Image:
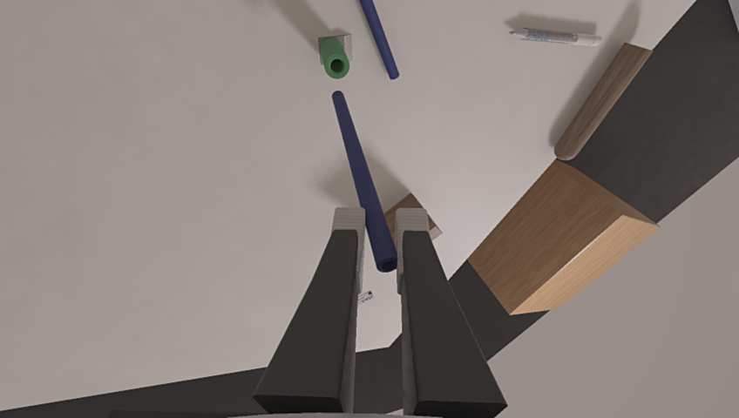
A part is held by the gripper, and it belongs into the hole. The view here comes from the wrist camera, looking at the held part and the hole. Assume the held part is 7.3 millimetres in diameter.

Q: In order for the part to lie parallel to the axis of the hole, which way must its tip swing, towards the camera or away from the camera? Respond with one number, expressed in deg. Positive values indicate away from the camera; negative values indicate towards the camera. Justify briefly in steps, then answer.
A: If it were straight, the part would be seen about 24° from end-on
It's seen about 23° from end-on
Its tail end leans 24 - 23 = 1° towards the camera, so its tip points away from the camera
Answer: -1
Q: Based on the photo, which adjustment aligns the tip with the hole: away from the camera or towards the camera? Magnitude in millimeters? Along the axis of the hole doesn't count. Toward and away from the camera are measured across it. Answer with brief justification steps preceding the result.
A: Tip at (337, 96), hole at (337, 66)
Gap along the axis ≈ 2.0 mm
Pushed straight in, it lands at (337, 95)
Its miss has a component of 27.5 px away from the camera
Scale that way ≈ 1.75 px/mm
Offset = 27.5 / 1.75 = 15.7 mm
Answer: Towards, 15.7 mm
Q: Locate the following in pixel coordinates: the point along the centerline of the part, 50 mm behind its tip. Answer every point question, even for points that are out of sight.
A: (350, 139)
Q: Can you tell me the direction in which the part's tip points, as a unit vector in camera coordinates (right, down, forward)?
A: [-0.19, -0.67, 0.72]
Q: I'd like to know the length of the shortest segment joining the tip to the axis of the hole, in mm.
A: 16.4 mm
